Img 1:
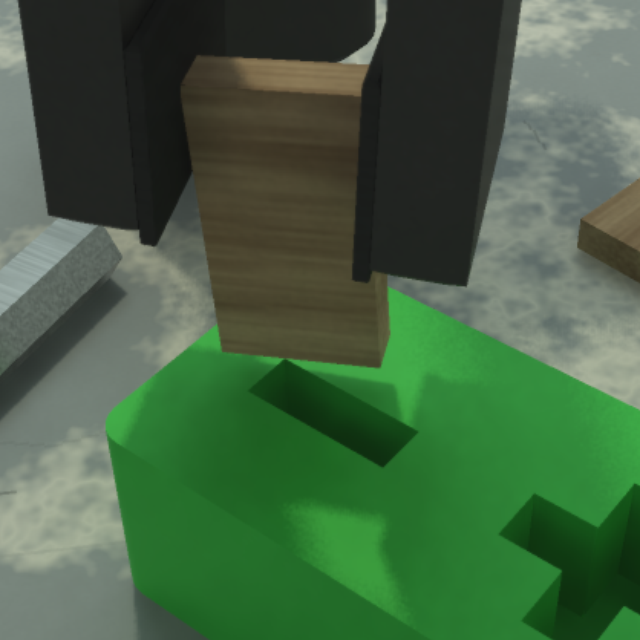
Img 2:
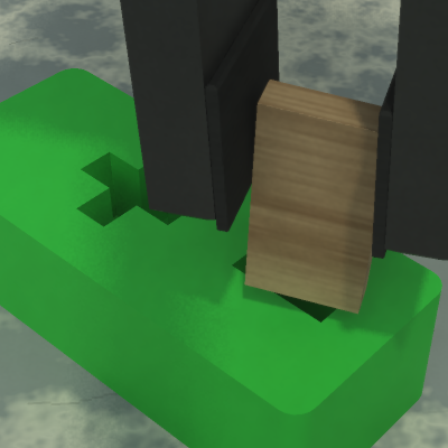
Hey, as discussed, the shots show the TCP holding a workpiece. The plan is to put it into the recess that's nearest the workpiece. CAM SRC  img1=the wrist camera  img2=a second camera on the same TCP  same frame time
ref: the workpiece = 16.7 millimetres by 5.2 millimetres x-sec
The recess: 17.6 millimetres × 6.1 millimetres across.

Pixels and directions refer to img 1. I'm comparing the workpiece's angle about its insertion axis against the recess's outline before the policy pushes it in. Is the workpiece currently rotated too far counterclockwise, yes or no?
Yes.
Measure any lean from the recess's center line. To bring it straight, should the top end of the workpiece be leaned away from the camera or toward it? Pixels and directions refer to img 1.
Lean it 2 degrees toward the camera.
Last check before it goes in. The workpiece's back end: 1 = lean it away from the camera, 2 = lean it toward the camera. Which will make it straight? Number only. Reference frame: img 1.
2
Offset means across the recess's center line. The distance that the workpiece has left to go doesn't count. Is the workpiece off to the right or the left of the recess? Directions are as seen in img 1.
It's off to the left.
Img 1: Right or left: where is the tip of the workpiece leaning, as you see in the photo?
right
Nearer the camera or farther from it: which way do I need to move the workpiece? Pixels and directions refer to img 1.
Nearer the camera.
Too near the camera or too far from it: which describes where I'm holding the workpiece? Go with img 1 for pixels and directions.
Too far from it.
